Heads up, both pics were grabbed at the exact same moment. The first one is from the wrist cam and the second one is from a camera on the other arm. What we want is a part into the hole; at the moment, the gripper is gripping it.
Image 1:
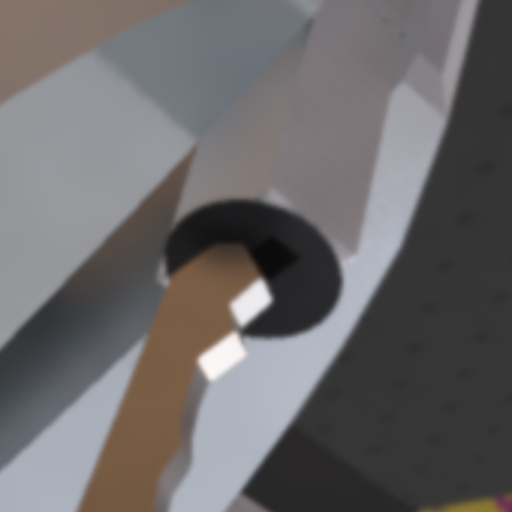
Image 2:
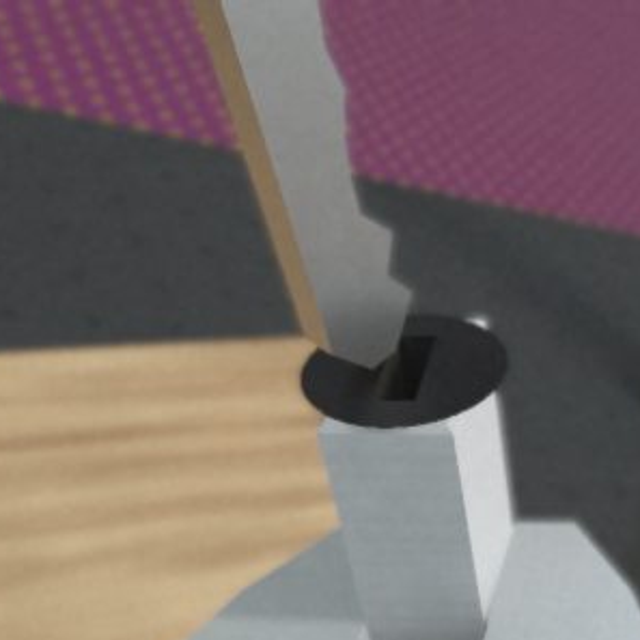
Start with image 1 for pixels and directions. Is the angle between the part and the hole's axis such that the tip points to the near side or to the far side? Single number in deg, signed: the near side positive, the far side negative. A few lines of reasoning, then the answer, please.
Tip at (234, 255)
20 mm back along its center line: (144, 488)
If it were straight, that would be at (176, 468)
The difference has a component of 32.3 px to the far side
At about 9.87 px/mm, that's 32.3 / 9.87 = 3.3 mm
Its rear end leans asin(3.3 / 20) = 9° that way, so its tip points to the near side
Final answer: 9

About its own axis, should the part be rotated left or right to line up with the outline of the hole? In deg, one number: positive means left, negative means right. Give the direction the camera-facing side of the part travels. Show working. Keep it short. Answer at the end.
Across its tip, its midline runs from (220, 255) to (247, 255)
Matched to the hole, that would run from (225, 260) to (243, 249)
So it's rolled about 34° right
Final answer: 34

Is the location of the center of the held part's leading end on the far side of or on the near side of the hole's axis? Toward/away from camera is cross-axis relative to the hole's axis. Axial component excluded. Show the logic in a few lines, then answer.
Image 1: tip at (234, 255), hole at (253, 272)
Image 2: tip at (371, 352), hole at (405, 367)
Let g be the gap along the axis, d the offset away from image 1's camera, and s the offset to the right in image 1
s ≈ -1.6 mm
In image 1 it looks -0.7 mm out along the axis: 0.69 g + 0.73 d + 0.01 s = -0.7
In image 2 it looks 1.2 mm out along the axis: 0.85 g - 0.52 d + 0.11 s = 1.2
Solving: g = 0.7 mm, d = -1.6 mm
Final answer: Near side

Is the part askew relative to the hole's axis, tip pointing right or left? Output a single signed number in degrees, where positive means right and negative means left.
5

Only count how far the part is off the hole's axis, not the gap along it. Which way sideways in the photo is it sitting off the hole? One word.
left

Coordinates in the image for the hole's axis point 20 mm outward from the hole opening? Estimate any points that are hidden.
(198, 482)

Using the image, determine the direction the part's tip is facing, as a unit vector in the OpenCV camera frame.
[0.27, -0.86, 0.42]

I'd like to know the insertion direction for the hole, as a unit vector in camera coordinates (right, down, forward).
[0.16, -0.82, 0.56]

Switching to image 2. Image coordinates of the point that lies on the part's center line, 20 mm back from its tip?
(285, 48)

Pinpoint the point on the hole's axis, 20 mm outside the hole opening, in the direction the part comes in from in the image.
(342, 34)

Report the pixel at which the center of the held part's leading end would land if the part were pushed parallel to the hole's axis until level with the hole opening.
(373, 361)

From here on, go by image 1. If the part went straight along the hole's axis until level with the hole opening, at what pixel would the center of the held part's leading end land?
(236, 249)
